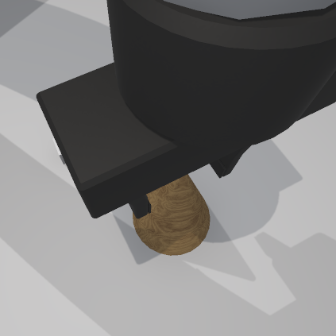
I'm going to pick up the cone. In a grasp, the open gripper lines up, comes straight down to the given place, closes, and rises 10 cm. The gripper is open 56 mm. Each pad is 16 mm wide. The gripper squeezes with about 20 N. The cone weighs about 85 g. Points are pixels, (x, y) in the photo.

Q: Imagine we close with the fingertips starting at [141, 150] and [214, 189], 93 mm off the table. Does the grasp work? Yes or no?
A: Yes
